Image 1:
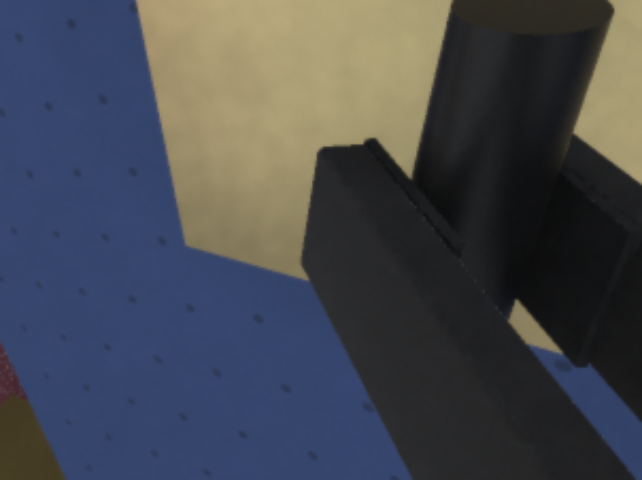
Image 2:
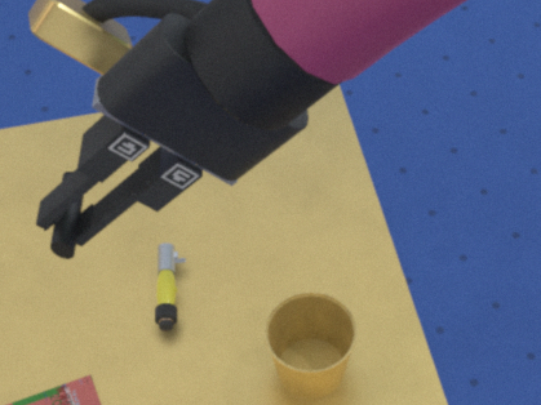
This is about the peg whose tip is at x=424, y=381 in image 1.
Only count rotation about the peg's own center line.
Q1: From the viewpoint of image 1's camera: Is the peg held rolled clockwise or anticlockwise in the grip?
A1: anticlockwise
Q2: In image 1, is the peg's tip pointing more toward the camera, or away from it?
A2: away
